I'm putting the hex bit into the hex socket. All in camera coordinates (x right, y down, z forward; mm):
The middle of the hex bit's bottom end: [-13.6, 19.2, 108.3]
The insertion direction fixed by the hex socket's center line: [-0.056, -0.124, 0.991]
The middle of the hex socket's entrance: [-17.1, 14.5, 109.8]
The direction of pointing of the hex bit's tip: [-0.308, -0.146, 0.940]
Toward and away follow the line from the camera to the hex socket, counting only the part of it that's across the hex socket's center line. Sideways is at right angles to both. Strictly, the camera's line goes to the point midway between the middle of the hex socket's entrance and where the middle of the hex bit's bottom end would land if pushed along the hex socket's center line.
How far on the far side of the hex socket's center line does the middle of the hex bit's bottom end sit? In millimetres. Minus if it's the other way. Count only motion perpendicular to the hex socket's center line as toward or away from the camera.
3.2
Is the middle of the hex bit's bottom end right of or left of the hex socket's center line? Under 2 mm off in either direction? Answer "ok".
right
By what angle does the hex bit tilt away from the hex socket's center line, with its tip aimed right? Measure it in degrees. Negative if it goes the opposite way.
-15
